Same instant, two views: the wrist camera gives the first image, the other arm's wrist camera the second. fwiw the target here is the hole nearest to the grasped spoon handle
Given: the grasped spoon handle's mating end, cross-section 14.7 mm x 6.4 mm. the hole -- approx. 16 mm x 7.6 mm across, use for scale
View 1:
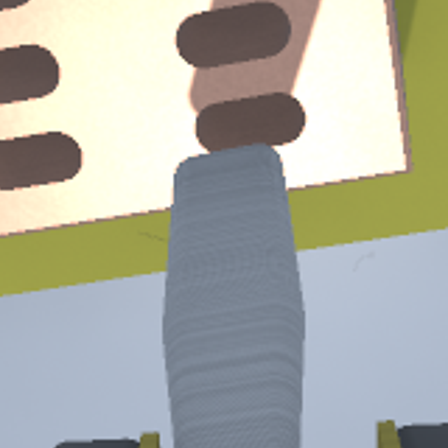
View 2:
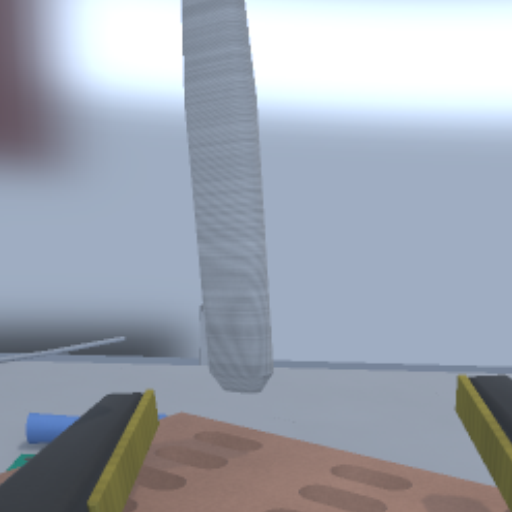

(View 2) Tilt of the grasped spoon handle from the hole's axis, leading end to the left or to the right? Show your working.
Leading end at [242, 390]
50 mm back along its center line: [222, 128]
If it were straight, that would be at [252, 128]
The difference has a component of 30.4 px to the left
At about 5.45 px/mm, that's 30.4 / 5.45 = 5.6 mm
Its tail end leans asin(5.6 / 50) = 6° that way, so its leading end points to the right
Answer: right
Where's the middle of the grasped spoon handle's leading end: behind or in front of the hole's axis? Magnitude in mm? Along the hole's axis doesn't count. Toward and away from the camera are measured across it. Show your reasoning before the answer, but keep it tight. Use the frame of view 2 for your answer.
View 2: leading end at [242, 390], hole at [227, 440]
View 1: leading end at [228, 164], hole at [249, 124]
Let g be the gap along the axis, d the offset away from view 2's camera, and s the offset to the right in view 2
s ≈ 2.7 mm
In view 2 it looks 10.6 mm out along the axis: 0.94 g + 0.33 d = 10.6
In view 1 it looks -2.0 mm across the axis (right is positive): 0.81 d - 0.59 s = -2.0
Solving: g = 11.5 mm, d = -0.5 mm
Answer: 0.5 mm in front
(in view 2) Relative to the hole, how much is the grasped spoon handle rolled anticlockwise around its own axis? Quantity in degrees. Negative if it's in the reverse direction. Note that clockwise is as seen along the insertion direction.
-1
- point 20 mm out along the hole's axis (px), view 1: [240, 178]
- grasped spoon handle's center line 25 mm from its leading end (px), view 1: [230, 227]
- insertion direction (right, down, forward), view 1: [0.07, -0.58, 0.81]
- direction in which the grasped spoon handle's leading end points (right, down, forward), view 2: [0.06, 0.95, 0.29]
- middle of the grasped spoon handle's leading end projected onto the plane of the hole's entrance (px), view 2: [240, 442]
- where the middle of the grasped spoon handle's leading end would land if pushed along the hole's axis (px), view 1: [233, 133]
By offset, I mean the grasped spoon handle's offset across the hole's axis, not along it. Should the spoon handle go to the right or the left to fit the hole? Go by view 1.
It should go to the right.
